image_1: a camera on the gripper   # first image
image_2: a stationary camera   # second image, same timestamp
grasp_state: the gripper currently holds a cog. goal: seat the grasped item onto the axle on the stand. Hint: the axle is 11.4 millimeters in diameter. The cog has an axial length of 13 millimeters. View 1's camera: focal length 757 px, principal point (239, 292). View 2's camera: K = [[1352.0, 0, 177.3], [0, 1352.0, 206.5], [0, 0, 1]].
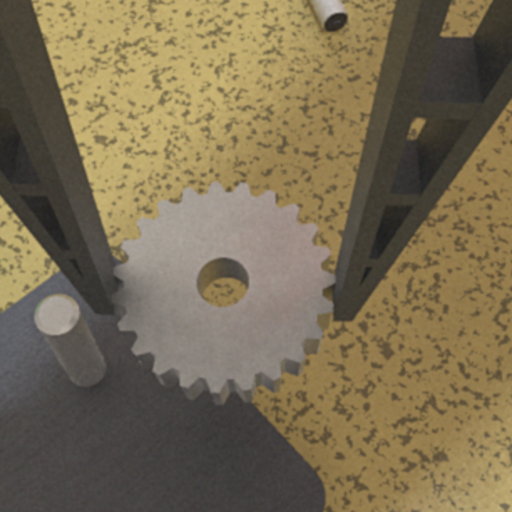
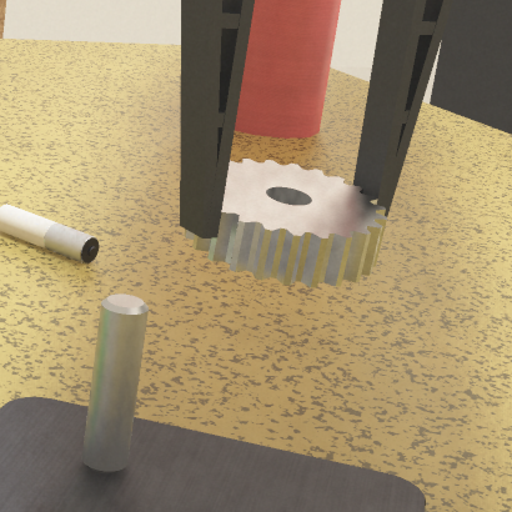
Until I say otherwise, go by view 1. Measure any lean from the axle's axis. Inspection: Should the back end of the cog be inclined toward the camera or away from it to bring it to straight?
The back end should be inclined 5° away from the camera.
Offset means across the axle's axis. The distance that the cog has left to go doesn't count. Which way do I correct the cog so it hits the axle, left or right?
left
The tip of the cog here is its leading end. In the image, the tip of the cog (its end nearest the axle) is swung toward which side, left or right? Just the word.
right
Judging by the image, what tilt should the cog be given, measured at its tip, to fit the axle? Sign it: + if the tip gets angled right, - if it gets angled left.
-4°
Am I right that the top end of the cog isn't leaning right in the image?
Yes
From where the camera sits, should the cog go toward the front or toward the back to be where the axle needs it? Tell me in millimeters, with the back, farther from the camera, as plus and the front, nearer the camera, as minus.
+16.3 mm
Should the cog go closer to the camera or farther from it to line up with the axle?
Farther
